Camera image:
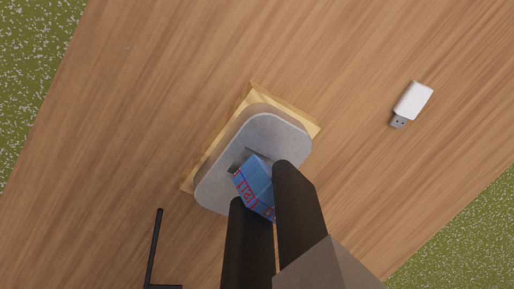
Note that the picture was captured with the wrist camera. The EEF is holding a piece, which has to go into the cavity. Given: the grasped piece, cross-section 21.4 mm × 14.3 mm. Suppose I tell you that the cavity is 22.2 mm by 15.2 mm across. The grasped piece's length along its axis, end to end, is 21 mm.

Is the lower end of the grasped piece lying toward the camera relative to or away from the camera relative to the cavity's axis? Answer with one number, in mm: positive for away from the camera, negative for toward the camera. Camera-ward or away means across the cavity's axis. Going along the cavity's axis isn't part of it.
0
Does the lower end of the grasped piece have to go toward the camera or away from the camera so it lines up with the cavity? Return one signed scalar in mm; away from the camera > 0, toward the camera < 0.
0
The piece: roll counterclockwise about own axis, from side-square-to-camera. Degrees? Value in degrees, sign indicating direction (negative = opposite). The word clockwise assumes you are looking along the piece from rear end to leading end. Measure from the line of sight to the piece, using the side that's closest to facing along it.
18
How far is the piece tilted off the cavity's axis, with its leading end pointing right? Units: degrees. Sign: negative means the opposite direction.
-10
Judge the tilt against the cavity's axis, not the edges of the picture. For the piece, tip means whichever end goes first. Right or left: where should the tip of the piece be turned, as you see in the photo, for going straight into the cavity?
right
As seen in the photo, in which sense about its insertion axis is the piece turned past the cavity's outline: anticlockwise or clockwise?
clockwise
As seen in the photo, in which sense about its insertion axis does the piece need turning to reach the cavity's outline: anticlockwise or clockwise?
anticlockwise
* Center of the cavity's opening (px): x=256, y=168
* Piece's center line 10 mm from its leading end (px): x=265, y=189
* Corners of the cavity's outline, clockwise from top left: x=245, y=146, x=285, y=166, x=265, y=189, x=226, y=171
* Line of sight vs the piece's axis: 42°
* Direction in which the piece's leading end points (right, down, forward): [-0.35, -0.50, 0.79]
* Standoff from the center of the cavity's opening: 5 mm
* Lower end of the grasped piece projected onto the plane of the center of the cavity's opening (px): x=255, y=169
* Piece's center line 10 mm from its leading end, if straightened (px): x=261, y=190
